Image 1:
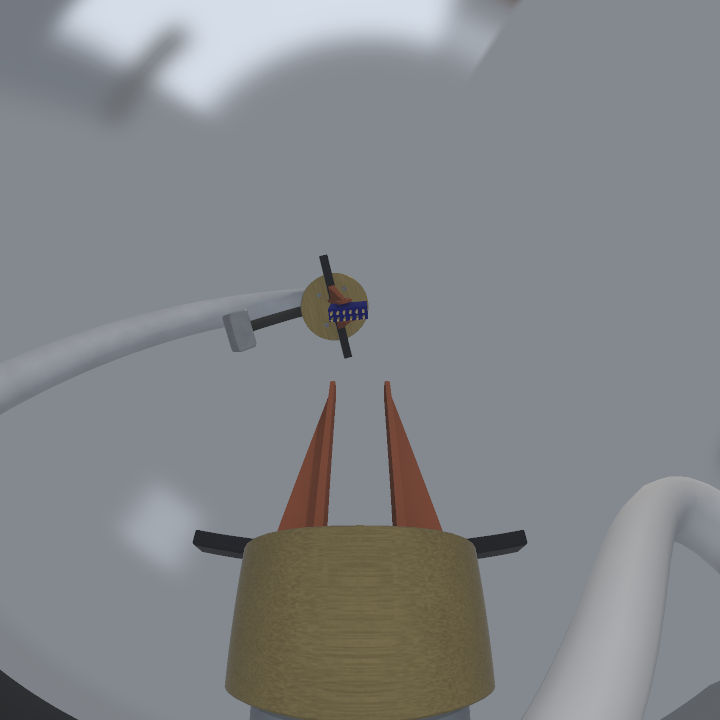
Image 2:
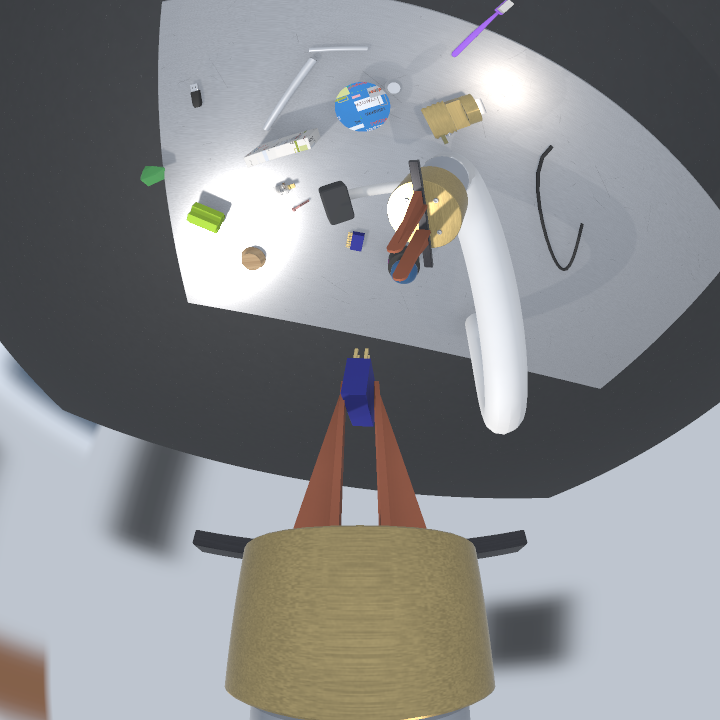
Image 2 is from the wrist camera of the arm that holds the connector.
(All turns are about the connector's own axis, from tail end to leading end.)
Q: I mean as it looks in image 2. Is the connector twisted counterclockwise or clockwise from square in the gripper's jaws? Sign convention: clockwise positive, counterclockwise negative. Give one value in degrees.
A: -8
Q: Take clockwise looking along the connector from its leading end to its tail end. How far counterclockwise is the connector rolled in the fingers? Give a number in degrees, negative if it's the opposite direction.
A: -8
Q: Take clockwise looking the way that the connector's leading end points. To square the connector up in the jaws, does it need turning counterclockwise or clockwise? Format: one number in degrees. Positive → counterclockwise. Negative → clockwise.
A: -8
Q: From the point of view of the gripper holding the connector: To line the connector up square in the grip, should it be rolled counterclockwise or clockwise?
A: clockwise
